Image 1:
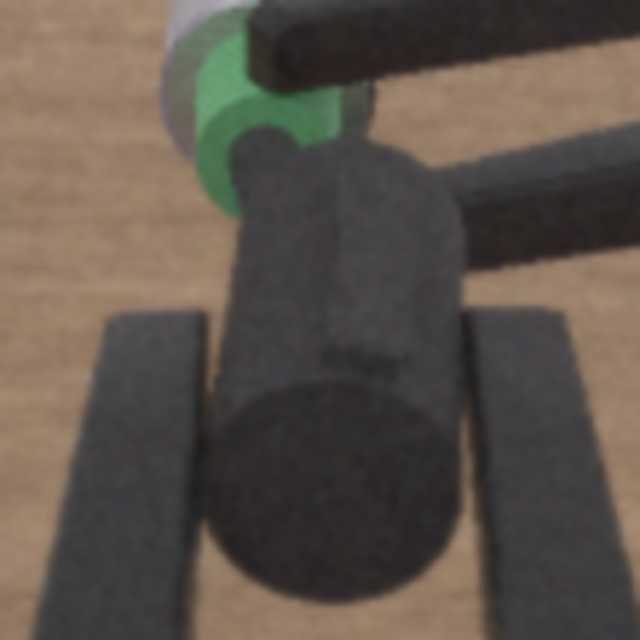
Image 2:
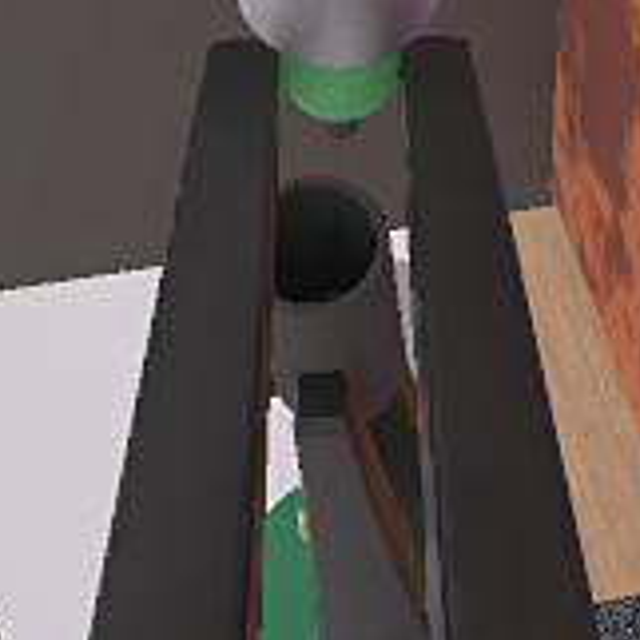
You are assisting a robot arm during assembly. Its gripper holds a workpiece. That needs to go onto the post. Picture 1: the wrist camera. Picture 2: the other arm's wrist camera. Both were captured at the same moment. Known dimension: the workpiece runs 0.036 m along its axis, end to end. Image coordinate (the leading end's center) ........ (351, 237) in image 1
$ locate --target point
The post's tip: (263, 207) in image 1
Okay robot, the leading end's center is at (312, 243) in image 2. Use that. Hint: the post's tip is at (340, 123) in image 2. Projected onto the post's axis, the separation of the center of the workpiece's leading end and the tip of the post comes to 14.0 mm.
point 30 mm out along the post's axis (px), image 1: (257, 369)
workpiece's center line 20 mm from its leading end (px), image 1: (340, 371)
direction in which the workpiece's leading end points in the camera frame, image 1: [-0.02, -0.44, 0.90]
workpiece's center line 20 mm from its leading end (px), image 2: (328, 314)
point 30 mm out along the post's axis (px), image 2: (341, 253)
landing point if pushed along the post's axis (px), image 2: (310, 181)
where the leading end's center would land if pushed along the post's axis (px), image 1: (348, 169)

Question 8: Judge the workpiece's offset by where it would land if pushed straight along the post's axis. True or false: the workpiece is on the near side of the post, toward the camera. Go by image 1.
True

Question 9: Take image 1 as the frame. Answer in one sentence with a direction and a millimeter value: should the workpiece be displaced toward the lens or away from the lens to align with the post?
It should be displaced 3.3 mm away from the lens.

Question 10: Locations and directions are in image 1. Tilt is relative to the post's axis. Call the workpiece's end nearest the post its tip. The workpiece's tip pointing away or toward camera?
toward

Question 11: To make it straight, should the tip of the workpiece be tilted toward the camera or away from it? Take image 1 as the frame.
The tip should be tilted 4.4° away from the camera.

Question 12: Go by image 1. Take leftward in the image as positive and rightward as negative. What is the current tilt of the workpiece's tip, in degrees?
-2.8°
